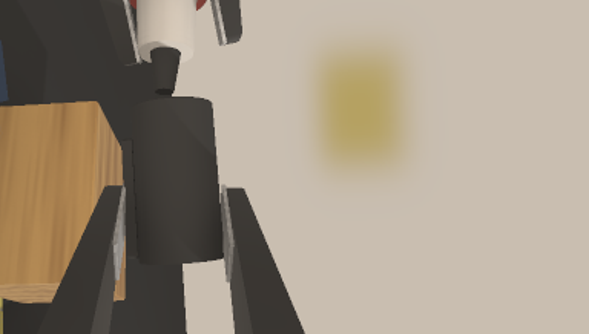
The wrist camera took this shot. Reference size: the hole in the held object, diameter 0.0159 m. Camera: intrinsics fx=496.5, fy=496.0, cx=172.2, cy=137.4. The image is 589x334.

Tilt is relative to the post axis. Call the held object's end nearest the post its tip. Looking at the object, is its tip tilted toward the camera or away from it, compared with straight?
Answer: toward

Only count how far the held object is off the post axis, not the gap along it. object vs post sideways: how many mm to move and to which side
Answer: 2 mm, left

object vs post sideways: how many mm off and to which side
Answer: 2 mm, right

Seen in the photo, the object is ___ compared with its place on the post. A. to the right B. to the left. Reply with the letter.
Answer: A

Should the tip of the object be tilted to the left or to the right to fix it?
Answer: The tip should be tilted to the right.

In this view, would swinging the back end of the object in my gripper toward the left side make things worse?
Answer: No
